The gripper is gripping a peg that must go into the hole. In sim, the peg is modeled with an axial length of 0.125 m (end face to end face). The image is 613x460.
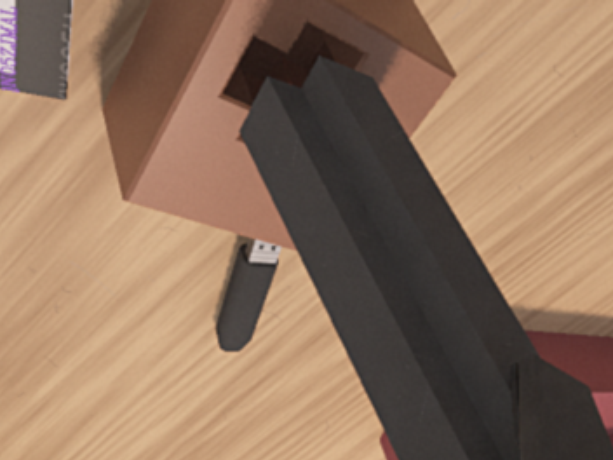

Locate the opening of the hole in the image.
(301, 97)
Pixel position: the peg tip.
(312, 121)
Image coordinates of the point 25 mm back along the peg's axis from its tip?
(360, 210)
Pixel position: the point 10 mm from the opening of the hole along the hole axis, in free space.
(314, 128)
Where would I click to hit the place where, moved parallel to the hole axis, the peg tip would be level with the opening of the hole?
(304, 102)
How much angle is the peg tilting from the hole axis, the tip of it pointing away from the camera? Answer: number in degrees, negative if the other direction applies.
-6
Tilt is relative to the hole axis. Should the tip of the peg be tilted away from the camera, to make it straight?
Yes
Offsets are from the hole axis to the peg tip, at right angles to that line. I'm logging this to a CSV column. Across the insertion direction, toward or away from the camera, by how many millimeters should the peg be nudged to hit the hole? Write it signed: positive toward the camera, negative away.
1.1
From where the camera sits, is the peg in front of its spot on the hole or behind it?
behind
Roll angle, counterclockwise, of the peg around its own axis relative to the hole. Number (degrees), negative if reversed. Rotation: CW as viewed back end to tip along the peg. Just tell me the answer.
3
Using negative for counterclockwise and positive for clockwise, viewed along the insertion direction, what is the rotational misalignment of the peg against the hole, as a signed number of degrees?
-3°
